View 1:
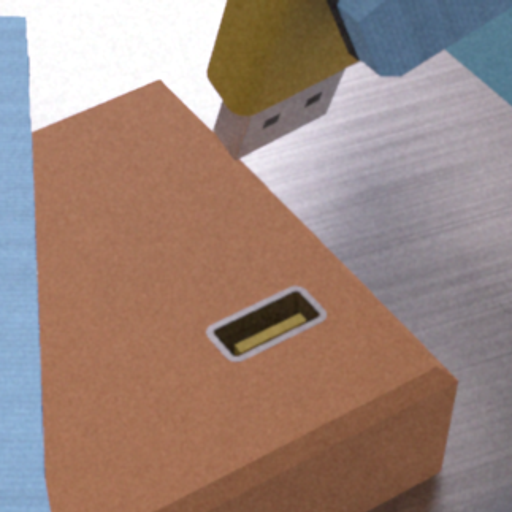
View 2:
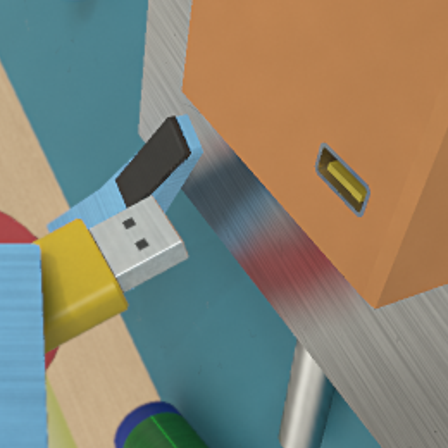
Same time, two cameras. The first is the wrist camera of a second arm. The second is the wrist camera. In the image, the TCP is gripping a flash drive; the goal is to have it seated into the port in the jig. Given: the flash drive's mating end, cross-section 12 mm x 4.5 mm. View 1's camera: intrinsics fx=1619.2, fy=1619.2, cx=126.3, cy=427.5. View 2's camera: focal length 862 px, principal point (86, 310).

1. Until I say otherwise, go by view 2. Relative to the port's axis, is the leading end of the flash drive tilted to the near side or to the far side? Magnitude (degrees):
Near side, 17°

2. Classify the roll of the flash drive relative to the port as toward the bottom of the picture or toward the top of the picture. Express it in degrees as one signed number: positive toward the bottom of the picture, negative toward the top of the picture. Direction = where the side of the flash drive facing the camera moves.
-2

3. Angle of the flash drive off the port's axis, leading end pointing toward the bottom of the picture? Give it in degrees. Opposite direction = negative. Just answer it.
-12

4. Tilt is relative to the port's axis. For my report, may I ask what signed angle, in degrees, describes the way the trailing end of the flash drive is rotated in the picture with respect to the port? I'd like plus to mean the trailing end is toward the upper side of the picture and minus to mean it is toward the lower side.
-12°

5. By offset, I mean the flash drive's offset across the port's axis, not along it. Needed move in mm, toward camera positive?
1 mm

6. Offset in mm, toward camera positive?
-1 mm

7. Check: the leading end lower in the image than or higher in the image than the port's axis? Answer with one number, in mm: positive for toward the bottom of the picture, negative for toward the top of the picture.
-1

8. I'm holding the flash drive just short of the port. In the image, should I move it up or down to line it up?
down
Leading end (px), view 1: (269, 122)
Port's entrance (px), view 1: (266, 323)
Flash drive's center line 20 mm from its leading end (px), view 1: (310, 12)
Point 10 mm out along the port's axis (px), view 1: (269, 265)
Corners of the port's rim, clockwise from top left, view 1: (210, 331), (297, 289), (322, 315), (234, 358)
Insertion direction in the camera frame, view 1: [0.04, 0.63, 0.78]
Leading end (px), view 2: (170, 225)
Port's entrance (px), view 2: (341, 179)
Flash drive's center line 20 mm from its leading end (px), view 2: (61, 284)
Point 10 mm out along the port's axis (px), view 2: (291, 194)
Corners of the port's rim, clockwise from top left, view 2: (323, 145), (368, 190), (359, 214), (317, 169)
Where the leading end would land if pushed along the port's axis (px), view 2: (338, 176)
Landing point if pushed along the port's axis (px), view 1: (260, 327)
